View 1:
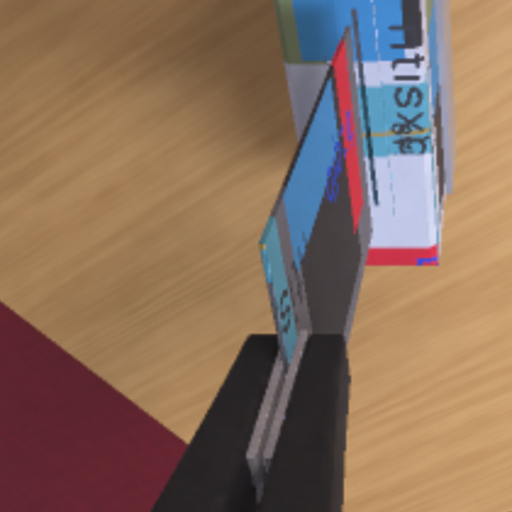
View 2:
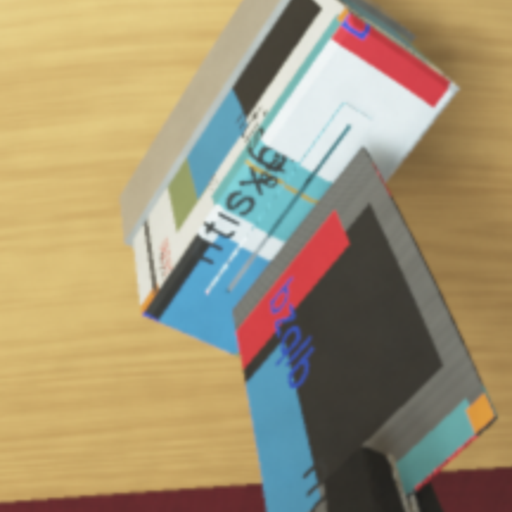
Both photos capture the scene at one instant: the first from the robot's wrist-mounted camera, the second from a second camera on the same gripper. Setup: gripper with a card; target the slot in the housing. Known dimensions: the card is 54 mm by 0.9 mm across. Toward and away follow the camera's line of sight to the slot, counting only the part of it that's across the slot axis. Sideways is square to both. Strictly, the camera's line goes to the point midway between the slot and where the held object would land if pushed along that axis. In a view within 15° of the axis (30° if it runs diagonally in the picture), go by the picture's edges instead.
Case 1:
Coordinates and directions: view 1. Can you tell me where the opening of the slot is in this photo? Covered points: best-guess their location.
(366, 115)
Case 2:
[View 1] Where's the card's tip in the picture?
(360, 135)
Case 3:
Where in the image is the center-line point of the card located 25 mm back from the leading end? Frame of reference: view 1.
(345, 189)
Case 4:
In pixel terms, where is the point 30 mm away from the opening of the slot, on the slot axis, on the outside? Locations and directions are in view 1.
(349, 181)
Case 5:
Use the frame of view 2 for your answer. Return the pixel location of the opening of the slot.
(286, 211)
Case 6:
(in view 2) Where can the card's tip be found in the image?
(295, 232)
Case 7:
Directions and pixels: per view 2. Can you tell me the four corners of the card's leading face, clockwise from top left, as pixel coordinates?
(358, 149), (361, 151), (237, 307), (234, 306)
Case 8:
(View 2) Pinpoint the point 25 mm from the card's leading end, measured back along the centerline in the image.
(315, 294)
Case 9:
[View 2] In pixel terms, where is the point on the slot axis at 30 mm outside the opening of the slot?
(313, 277)
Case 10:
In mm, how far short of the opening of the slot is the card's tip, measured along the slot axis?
10.2 mm
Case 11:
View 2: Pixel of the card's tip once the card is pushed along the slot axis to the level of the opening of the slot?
(286, 211)
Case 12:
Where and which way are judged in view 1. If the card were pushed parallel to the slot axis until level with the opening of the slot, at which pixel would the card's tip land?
(365, 114)
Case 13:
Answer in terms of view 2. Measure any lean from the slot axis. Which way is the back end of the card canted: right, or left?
It's canted left.
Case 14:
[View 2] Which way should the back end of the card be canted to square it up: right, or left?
It should be canted right.
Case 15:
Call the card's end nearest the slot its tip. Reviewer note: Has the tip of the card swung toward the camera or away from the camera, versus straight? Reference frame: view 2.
The tip has swung 2° toward the camera.
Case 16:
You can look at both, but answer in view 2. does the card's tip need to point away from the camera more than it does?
yes
